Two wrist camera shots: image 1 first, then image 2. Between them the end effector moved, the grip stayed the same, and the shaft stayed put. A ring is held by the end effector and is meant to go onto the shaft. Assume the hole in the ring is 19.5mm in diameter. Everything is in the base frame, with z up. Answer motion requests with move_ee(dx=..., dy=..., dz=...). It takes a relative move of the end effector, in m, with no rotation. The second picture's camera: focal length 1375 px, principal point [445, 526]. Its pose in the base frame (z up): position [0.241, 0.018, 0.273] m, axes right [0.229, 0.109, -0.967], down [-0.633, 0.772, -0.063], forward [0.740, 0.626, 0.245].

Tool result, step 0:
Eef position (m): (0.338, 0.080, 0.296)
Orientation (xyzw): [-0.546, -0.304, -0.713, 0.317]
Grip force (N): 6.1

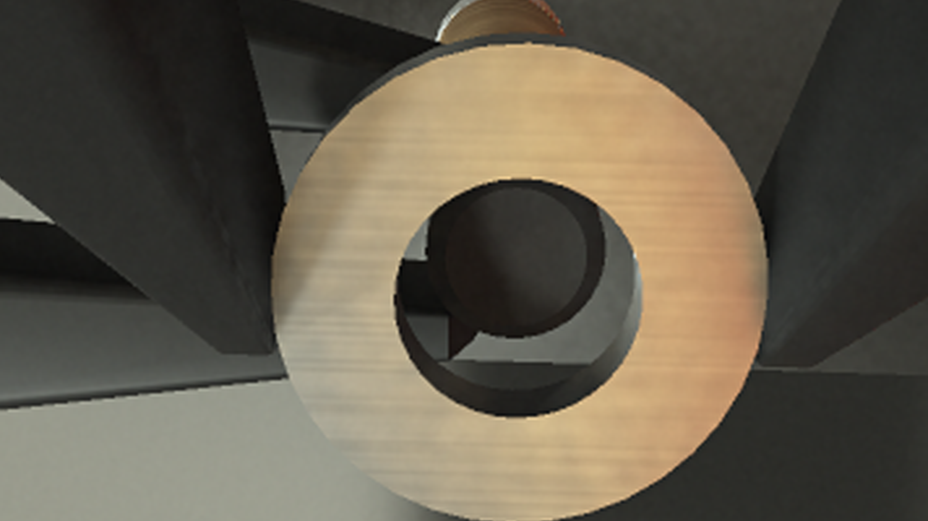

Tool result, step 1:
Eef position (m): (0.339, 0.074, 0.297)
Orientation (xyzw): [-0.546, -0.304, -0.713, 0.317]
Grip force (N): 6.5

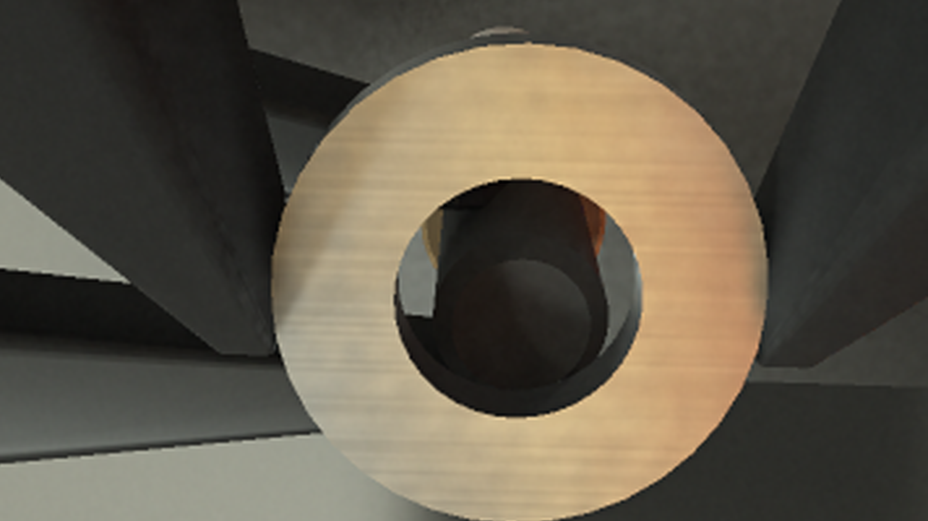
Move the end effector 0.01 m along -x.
move_ee(dx=-0.010, dy=0.000, dz=0.000)

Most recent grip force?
6.5 N

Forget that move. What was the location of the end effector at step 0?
(0.338, 0.080, 0.296)
